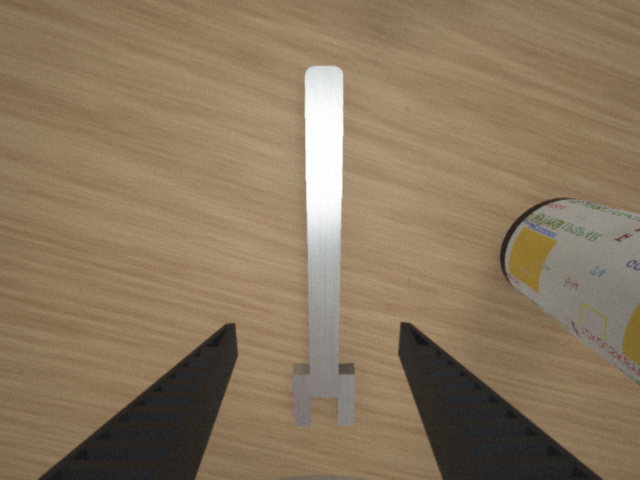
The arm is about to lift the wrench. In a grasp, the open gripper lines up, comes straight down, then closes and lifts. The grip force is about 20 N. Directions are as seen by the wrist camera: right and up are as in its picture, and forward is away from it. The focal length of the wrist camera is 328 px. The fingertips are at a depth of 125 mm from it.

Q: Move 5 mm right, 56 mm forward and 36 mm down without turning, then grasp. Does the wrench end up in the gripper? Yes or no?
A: Yes
